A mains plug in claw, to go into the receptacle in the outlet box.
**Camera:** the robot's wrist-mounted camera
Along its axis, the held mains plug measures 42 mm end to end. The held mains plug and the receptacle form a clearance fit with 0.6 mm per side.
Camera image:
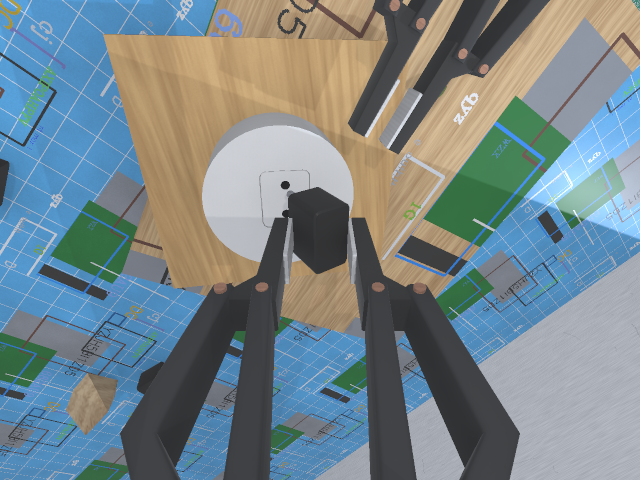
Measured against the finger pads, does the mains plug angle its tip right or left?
left
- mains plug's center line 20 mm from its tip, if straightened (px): (294, 225)
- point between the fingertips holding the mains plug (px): (320, 231)
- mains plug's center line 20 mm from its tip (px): (308, 222)
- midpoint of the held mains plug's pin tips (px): (290, 208)
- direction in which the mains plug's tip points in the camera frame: [-0.55, -0.44, 0.71]
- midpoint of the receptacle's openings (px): (285, 199)
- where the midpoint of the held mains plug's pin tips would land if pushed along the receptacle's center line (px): (288, 199)
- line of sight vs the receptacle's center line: 25°
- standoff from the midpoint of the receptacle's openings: 12 mm
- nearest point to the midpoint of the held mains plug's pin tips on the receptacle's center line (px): (288, 208)
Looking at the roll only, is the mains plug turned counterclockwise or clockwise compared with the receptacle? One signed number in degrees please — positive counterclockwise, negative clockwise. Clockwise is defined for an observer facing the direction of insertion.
+2
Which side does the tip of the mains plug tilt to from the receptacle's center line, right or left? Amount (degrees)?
23° left
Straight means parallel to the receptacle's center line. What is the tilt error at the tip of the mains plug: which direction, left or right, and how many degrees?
Left, 23°
